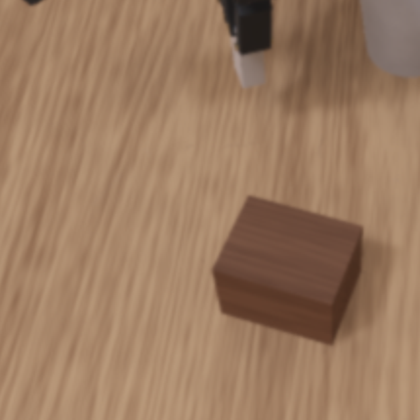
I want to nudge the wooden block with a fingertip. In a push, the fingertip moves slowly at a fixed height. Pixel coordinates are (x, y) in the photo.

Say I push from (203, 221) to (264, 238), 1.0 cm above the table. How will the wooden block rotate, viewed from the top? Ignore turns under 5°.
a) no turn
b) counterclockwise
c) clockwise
c
